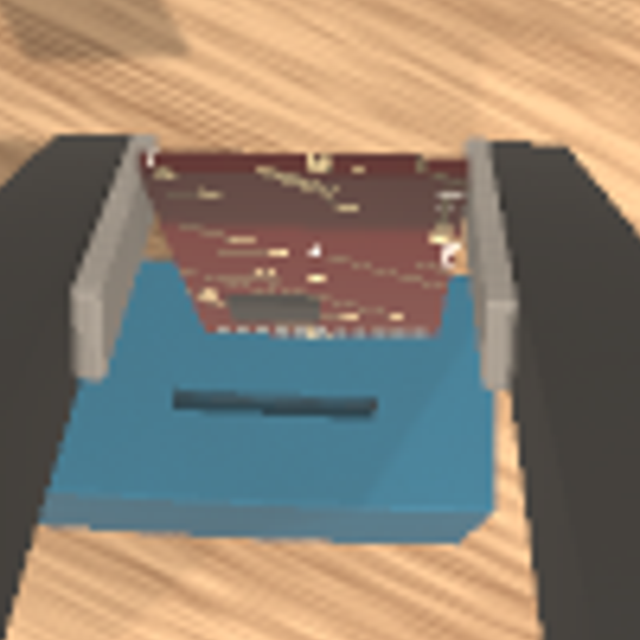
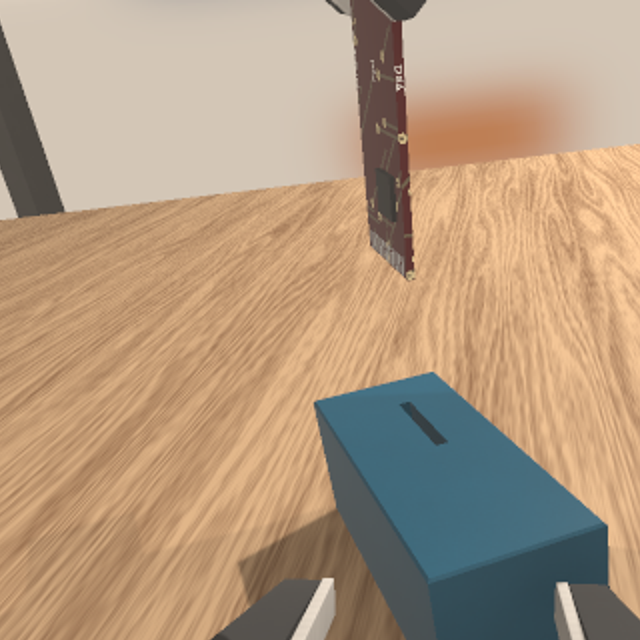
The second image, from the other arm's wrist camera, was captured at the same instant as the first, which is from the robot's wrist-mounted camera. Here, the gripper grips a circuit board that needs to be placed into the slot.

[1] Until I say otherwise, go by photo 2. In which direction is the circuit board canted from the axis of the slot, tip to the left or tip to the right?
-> Left
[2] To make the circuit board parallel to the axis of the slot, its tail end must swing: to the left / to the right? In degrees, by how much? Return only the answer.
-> 5° left
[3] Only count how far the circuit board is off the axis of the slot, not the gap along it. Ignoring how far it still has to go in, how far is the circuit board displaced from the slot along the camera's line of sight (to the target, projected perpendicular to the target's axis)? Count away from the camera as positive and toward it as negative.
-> +2.7 mm
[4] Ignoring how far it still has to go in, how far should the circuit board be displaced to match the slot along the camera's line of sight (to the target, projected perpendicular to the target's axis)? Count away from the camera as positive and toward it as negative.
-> -2.7 mm
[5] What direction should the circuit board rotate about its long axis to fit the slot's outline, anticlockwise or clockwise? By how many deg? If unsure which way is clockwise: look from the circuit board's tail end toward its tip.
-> 0°
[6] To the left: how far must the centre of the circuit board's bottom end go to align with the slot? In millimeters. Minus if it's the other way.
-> -1.3
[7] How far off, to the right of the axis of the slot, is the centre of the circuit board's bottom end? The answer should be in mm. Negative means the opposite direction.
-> -1.3
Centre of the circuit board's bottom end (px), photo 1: (321, 328)
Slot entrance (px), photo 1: (274, 404)
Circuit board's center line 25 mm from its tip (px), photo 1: (314, 268)
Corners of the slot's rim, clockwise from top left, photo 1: (173, 388), (376, 398), (375, 419), (172, 409)
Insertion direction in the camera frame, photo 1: [-0.08, 0.49, 0.87]
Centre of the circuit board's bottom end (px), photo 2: (391, 262)
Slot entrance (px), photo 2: (422, 422)
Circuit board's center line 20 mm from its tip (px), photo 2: (384, 154)
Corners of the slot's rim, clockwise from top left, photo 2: (398, 404), (409, 401), (448, 442), (436, 445)
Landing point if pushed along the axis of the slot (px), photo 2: (415, 418)
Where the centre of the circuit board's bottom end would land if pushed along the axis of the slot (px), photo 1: (298, 401)
